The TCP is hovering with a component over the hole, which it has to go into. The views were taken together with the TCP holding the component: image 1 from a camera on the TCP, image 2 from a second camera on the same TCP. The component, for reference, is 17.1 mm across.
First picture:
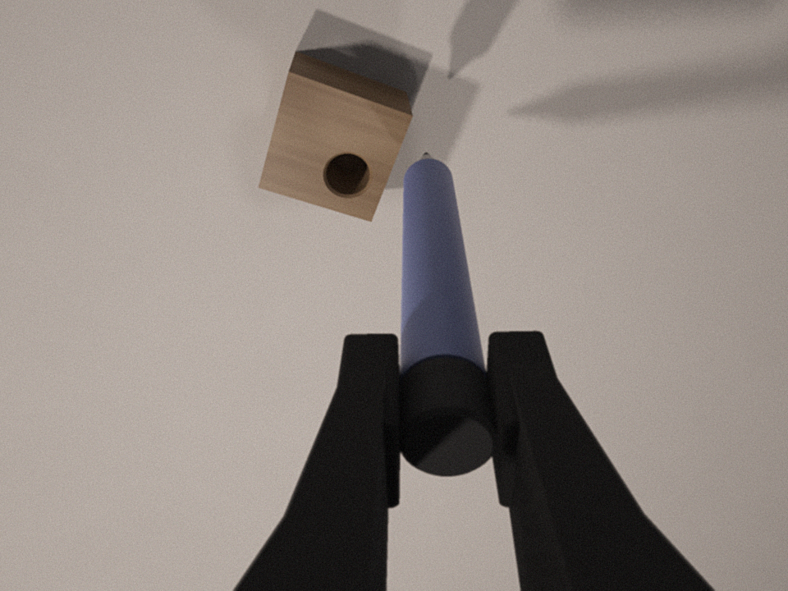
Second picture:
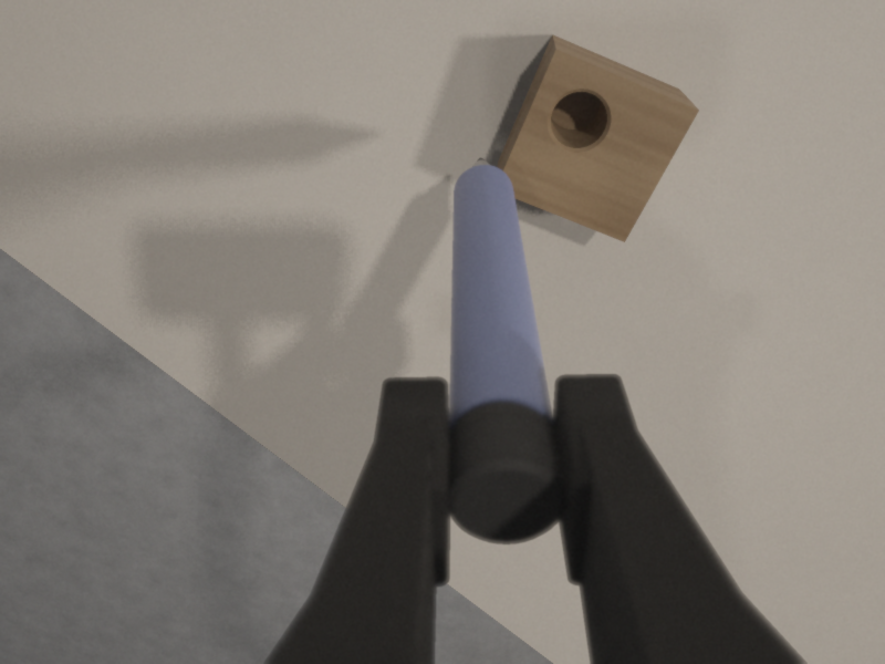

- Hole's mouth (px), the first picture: (347, 175)
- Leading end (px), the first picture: (426, 154)
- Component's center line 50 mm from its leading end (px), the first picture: (430, 208)
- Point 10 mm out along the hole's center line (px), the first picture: (347, 186)
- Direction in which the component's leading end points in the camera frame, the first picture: [0.02, -0.54, 0.84]
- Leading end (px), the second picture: (480, 160)
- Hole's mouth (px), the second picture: (579, 121)
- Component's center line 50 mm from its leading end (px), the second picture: (485, 224)
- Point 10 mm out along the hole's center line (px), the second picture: (581, 129)
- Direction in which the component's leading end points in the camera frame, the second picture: [0.02, -0.54, 0.84]
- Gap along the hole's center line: 7.6 mm
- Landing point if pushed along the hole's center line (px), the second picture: (482, 153)
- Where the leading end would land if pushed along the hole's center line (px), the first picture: (424, 147)

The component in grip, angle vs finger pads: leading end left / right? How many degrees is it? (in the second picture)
0 degrees

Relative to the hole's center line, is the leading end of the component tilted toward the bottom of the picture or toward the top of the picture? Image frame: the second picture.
Up

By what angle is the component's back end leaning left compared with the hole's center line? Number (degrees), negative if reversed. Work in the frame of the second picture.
-5

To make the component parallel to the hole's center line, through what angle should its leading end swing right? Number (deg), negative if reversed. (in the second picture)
5

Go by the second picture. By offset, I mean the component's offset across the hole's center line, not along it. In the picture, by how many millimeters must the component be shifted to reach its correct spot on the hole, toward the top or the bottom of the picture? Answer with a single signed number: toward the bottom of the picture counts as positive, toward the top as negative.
-11.2 mm

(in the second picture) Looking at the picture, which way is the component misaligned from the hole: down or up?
Down

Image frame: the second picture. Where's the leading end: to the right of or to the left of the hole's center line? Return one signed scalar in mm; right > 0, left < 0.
-30.5

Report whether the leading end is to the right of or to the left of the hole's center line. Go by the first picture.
Right

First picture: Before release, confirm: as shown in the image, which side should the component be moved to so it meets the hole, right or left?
Left

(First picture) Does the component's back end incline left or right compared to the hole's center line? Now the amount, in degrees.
Left, 4 degrees

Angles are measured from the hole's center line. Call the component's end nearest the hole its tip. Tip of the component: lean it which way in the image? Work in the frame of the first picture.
Left

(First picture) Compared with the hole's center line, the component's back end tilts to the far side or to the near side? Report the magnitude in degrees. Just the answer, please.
Near side, 3 degrees

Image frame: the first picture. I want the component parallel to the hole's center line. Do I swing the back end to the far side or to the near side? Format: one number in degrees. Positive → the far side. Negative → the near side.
3

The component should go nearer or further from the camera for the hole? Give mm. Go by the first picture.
Further, 7.9 mm.

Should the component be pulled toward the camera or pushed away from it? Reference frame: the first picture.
pushed
